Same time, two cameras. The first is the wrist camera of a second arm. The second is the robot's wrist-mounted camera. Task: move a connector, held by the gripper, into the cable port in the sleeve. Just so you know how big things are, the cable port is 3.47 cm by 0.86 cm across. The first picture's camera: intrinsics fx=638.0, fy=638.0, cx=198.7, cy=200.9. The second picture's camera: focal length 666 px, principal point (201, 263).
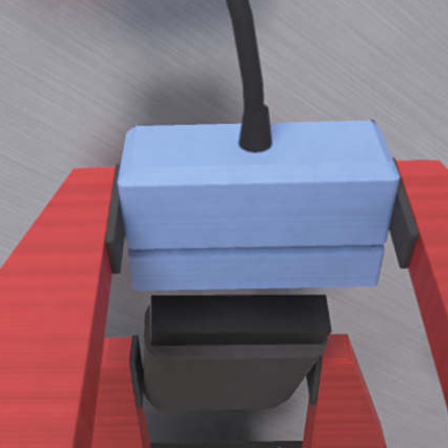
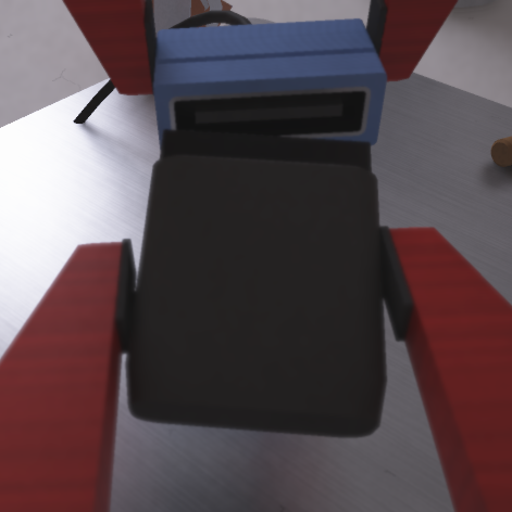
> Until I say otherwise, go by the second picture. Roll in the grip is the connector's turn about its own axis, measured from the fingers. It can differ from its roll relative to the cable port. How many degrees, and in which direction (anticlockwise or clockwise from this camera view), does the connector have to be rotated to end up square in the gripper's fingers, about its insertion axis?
2°, anticlockwise
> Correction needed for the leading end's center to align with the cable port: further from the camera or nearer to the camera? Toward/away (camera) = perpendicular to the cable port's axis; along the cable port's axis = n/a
Further
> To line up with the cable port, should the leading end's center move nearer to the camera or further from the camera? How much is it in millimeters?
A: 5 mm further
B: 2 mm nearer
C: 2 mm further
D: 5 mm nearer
C
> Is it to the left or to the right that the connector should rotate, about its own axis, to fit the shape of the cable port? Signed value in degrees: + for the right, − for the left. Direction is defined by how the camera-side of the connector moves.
-3
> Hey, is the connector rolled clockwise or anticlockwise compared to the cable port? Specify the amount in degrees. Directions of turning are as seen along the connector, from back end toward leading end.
Clockwise, 3 deg
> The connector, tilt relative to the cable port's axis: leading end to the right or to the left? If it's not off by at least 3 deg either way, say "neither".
Right
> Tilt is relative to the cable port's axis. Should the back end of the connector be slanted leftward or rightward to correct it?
It should be slanted rightward.
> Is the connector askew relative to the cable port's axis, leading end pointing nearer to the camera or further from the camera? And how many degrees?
Nearer, 18 deg
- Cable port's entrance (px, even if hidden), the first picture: (252, 256)
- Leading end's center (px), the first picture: (241, 313)
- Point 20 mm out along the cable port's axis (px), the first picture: (250, 330)
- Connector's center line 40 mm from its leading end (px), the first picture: (218, 378)
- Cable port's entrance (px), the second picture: (269, 116)
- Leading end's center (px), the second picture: (264, 148)
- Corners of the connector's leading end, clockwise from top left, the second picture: (163, 128), (370, 140), (360, 168), (165, 156)
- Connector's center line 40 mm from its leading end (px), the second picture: (253, 378)
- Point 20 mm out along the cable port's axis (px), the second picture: (280, 182)
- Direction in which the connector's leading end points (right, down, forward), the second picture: [0.08, -0.89, 0.45]
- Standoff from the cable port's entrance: 13 mm
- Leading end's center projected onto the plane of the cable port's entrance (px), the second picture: (258, 108)
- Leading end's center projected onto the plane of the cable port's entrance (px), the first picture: (241, 263)
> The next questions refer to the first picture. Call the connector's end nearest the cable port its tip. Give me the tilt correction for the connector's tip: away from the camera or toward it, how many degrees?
Away from the camera, 18°
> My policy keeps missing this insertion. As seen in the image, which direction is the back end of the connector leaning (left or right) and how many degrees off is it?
Left, 8 degrees
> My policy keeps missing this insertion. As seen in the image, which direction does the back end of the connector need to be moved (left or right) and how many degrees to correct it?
Right, 8 degrees
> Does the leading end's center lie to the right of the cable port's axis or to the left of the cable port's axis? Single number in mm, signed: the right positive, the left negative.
-2
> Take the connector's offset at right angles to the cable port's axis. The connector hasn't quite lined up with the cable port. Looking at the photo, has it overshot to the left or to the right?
It has overshot to the left.
